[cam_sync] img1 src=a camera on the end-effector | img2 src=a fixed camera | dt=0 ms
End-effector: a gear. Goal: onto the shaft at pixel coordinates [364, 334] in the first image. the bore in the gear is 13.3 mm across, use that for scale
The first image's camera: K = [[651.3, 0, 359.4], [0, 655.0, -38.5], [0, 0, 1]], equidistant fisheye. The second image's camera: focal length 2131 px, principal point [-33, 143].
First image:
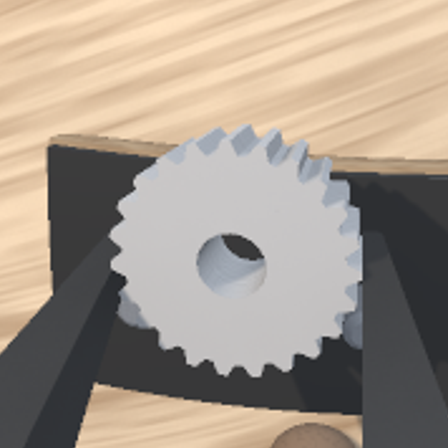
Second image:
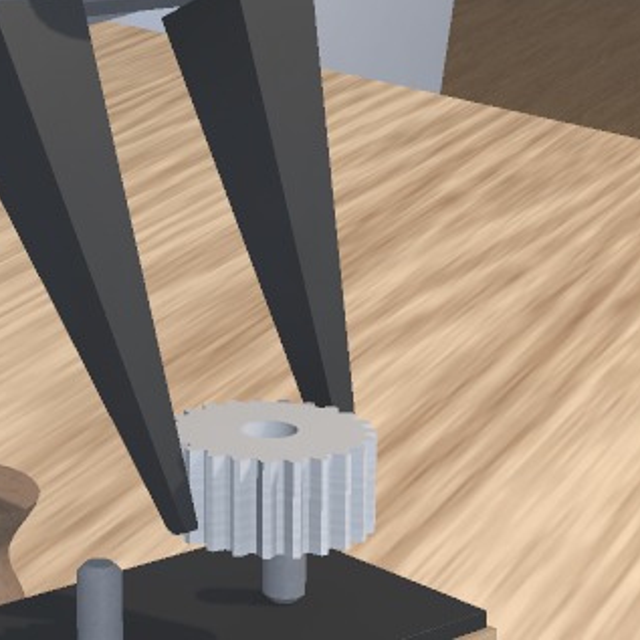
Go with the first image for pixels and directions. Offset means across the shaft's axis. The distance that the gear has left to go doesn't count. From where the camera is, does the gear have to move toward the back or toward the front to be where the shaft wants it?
back
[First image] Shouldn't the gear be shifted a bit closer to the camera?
No
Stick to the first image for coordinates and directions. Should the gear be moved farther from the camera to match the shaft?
Yes
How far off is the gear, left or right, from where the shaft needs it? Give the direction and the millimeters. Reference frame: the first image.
30.3 mm left
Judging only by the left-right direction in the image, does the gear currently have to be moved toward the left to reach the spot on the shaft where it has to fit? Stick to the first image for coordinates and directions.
No
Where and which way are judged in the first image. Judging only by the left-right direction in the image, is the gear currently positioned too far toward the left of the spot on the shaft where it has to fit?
Yes
